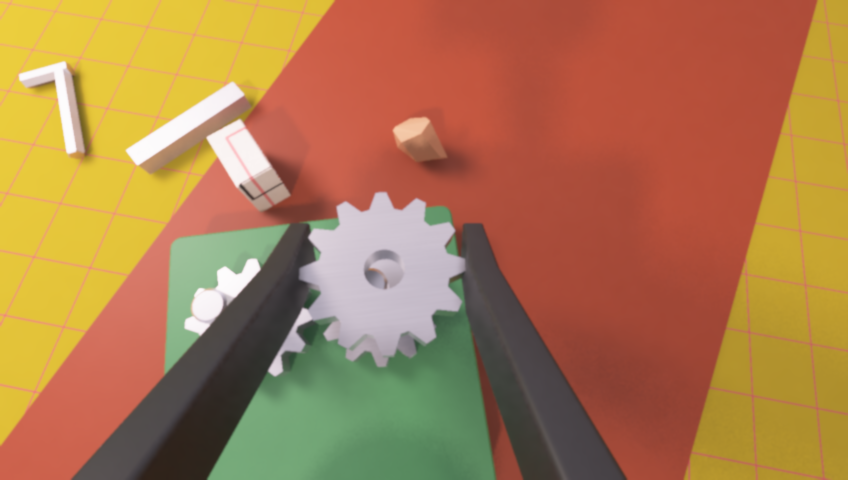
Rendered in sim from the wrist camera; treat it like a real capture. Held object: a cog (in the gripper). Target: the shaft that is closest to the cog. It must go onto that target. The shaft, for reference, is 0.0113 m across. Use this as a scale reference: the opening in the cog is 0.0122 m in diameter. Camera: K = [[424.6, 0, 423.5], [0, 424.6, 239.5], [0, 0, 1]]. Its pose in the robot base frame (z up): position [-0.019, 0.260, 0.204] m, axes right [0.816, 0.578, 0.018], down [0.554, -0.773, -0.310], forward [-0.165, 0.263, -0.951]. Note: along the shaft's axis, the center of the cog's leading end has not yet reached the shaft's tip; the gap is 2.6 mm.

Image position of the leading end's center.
(385, 277)

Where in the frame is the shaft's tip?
(370, 283)

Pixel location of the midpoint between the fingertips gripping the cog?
(387, 246)

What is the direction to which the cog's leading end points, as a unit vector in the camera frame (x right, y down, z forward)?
[-0.06, 0.31, 0.95]

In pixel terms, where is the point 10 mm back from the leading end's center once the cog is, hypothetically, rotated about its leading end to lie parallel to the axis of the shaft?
(383, 269)

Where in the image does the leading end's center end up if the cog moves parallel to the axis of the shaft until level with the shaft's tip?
(385, 279)

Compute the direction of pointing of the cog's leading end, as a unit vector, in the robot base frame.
[-0.03, -0.02, -1.00]

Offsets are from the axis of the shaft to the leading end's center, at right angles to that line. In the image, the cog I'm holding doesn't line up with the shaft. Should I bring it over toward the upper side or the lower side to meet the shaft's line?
lower

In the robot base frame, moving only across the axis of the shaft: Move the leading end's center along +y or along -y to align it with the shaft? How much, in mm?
-y, 4.2 mm

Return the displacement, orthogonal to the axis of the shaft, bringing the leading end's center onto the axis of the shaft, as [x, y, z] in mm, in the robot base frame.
[-3.2, -4.2, 0.0]

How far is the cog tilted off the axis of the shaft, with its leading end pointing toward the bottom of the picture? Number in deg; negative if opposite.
0

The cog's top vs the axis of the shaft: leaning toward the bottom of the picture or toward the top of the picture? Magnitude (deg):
0°

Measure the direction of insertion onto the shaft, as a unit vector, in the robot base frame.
[0.00, 0.00, -1.00]
